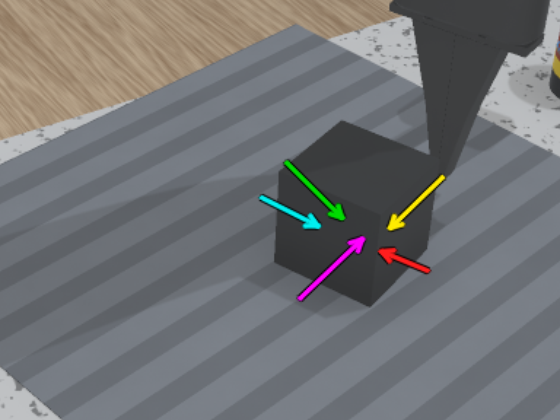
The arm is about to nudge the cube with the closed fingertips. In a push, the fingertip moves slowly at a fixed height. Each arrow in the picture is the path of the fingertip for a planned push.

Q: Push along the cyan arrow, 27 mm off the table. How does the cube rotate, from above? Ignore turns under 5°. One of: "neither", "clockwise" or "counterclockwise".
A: counterclockwise
